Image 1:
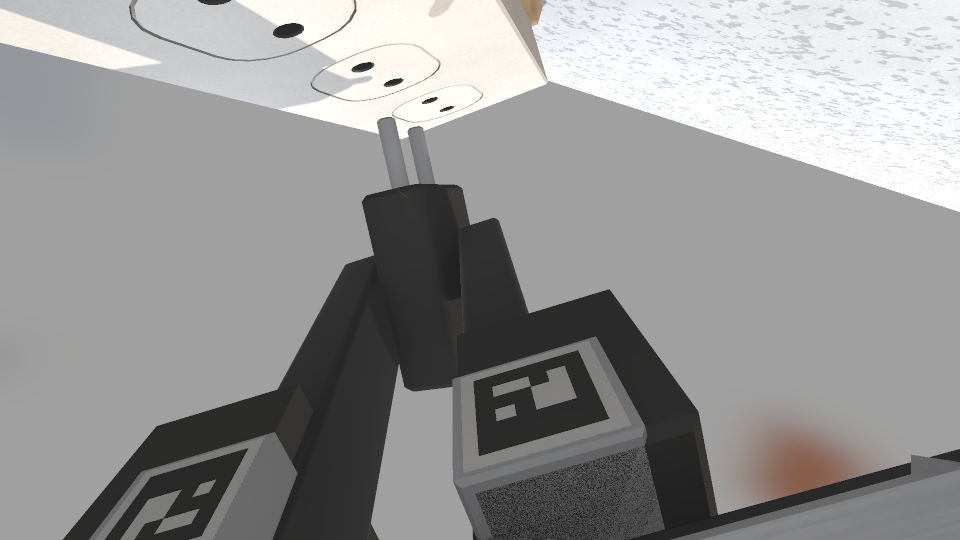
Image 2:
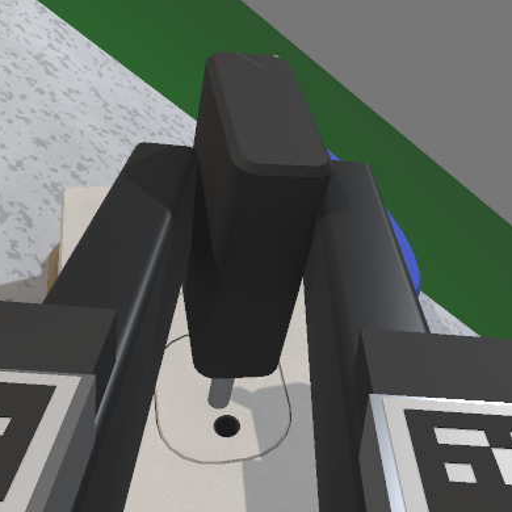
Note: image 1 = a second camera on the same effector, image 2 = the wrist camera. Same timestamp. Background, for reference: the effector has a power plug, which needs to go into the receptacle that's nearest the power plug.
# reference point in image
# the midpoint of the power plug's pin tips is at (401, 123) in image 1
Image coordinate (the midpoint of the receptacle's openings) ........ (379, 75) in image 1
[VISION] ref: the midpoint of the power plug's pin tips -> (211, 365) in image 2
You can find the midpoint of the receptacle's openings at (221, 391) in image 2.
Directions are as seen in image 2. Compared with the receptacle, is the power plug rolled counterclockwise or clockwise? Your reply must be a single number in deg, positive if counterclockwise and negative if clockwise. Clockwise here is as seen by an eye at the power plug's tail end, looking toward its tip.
1
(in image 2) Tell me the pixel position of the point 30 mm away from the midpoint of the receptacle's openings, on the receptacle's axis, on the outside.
(228, 297)
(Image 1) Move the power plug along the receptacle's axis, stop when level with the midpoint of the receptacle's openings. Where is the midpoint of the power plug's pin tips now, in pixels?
(383, 67)
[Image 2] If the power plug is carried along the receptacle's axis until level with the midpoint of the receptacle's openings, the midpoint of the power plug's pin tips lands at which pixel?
(209, 408)
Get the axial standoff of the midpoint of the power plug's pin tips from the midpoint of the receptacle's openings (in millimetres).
14.7 mm
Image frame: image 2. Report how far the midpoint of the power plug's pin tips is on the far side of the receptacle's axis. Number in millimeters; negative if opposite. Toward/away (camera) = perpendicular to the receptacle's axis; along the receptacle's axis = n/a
-4.9
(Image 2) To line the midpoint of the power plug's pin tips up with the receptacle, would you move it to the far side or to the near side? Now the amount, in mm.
far side, 4.9 mm
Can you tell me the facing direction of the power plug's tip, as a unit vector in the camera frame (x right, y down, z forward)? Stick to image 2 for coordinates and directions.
[-0.22, 0.79, 0.57]
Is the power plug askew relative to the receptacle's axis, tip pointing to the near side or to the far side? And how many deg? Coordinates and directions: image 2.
near side, 1°
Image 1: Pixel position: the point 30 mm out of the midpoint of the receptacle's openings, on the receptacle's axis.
(414, 185)
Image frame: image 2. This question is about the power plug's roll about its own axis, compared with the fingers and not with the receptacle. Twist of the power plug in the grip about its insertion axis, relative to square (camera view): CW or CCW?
CCW
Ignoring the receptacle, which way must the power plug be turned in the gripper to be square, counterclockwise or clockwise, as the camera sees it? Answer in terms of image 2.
It must be turned clockwise in the gripper.
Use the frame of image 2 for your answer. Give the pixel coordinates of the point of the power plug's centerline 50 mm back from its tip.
(251, 174)
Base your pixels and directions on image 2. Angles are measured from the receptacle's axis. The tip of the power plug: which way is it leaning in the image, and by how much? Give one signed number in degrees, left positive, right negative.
6°
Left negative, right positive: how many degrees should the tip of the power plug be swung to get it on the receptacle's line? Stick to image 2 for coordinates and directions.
6°
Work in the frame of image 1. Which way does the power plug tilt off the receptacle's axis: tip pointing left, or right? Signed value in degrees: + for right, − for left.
5
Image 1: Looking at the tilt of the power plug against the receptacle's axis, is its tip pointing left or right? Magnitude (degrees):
right, 5°
